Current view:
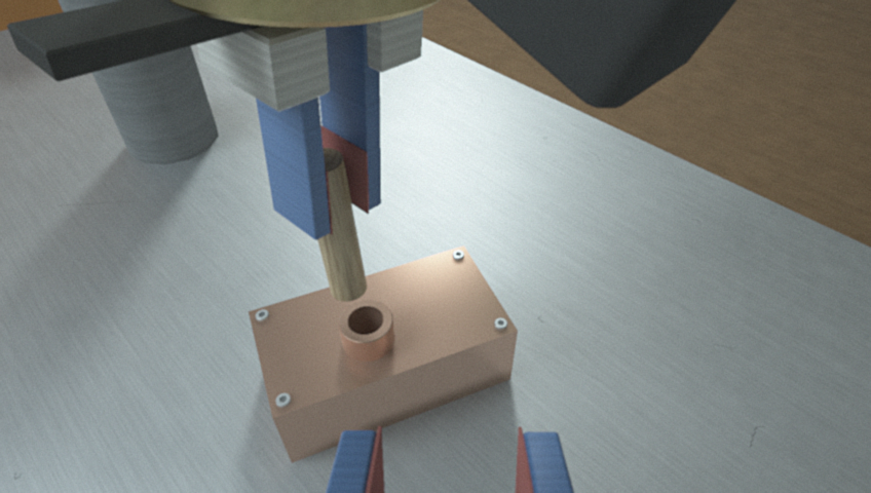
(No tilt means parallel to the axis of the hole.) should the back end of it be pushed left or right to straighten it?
right
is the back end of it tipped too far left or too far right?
left
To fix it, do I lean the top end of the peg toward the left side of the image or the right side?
Right side
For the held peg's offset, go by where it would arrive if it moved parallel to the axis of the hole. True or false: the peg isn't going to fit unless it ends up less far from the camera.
True
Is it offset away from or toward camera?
Away
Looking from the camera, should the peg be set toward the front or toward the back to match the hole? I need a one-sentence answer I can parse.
It should be set toward the front.
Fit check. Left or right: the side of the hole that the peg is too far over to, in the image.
Left
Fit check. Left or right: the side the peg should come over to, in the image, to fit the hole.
Right
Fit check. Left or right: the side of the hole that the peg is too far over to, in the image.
Left
